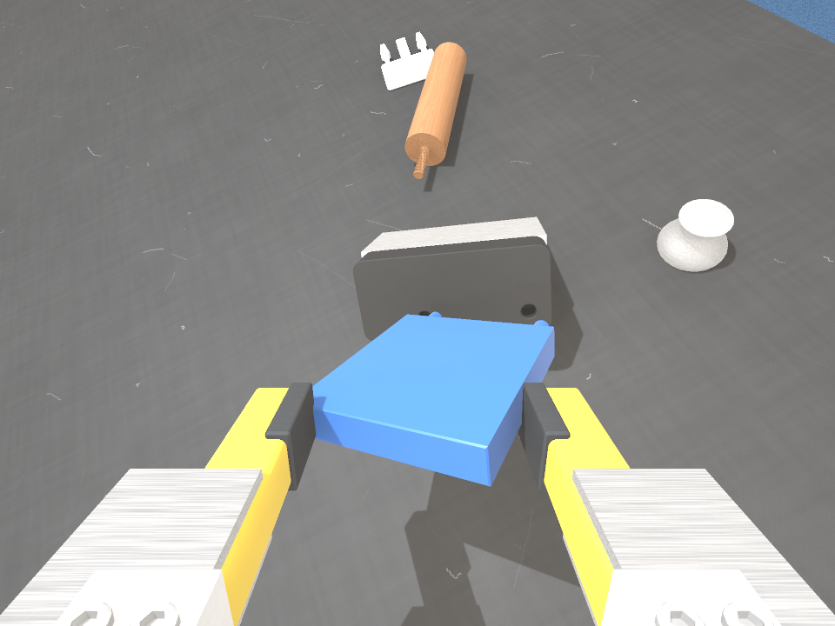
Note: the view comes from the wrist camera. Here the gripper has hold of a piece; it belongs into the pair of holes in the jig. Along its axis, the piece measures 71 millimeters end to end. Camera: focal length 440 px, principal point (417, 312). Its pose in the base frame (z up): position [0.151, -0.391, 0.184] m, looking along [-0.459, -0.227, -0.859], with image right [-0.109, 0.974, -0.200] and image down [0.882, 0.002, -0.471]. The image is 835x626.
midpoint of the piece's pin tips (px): (486, 321)
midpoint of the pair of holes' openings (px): (475, 314)
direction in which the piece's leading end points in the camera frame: [0.47, -0.37, 0.80]
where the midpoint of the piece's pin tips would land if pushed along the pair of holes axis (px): (486, 311)
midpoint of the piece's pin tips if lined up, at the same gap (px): (474, 324)
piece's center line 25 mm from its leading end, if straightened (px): (485, 353)

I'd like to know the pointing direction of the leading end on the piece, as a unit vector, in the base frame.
[-0.74, 0.27, -0.61]

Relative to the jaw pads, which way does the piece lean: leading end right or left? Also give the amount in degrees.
27.9° right

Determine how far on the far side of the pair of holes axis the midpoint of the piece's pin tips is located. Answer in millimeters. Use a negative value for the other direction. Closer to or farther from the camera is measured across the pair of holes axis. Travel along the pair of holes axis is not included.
-2

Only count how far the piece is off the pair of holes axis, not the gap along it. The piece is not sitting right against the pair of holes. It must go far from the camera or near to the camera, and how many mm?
Far from the camera, by 2 mm.

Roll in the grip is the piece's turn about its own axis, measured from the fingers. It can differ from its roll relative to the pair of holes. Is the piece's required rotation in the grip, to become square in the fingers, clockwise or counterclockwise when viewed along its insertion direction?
Clockwise

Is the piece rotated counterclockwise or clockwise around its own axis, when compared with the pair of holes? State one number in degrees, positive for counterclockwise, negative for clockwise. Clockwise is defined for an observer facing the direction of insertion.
-0.7

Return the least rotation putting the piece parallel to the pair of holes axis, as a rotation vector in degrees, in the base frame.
[-12, -1, 15]

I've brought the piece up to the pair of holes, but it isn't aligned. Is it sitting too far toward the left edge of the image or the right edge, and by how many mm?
The right edge, 4 mm

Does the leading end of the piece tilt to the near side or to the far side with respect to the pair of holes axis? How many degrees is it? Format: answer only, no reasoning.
2.5° to the near side

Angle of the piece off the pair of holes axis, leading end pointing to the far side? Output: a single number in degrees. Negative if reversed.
-2.5
